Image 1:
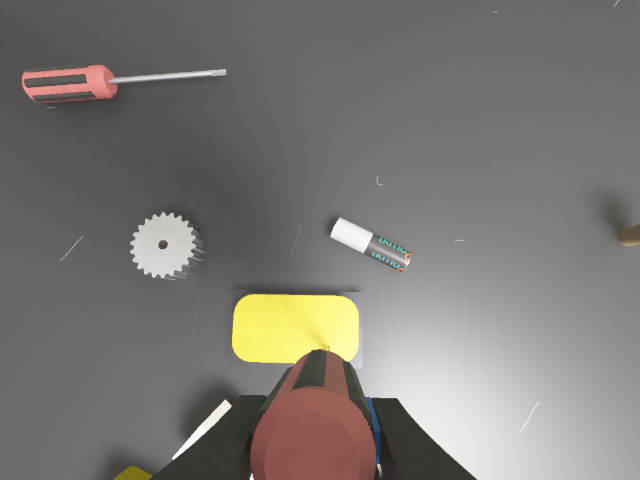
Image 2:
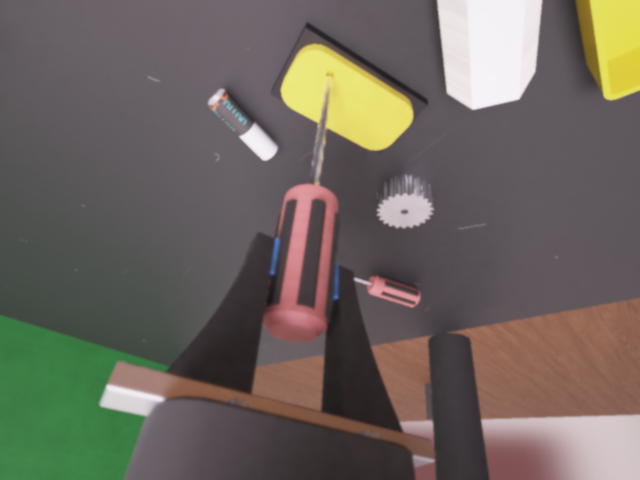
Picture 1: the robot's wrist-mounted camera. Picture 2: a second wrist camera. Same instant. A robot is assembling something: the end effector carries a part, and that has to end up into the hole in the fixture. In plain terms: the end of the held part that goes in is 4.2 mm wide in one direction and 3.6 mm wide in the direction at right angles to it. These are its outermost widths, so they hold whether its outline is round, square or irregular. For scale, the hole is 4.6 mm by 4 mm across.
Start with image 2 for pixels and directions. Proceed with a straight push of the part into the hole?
Yes. It's lined up and straight, so slide it straight in.
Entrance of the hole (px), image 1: (325,348)
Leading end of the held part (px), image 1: (325,349)
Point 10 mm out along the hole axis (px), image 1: (325,350)
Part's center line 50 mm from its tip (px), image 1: (323,364)
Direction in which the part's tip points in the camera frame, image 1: [0.03, 0.19, 0.98]
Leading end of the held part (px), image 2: (329,79)
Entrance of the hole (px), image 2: (330,75)
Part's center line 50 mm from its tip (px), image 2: (320,143)
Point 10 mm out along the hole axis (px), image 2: (328,86)
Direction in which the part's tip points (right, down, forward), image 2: [0.10, -0.82, 0.56]
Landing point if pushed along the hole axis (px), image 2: (330,75)
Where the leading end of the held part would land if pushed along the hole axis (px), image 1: (325,348)
